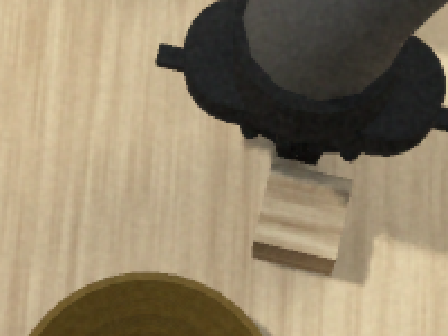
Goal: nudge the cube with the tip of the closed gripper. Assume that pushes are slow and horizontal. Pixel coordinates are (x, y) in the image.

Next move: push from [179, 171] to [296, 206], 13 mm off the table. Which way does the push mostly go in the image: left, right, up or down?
right

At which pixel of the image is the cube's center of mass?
[301, 219]

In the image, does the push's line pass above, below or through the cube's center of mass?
Above it

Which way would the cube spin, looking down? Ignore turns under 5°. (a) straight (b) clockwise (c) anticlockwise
b
